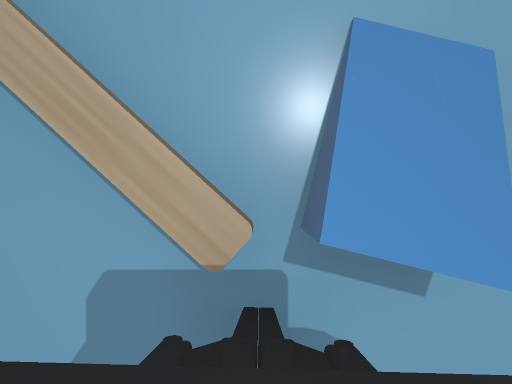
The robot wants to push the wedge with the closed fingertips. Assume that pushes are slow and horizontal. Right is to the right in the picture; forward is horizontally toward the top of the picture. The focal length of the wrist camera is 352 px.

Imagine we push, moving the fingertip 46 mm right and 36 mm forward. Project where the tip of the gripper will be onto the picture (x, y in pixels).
(394, 230)

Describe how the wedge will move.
It slides, and turns counterclockwise by about 15° (seen from above).
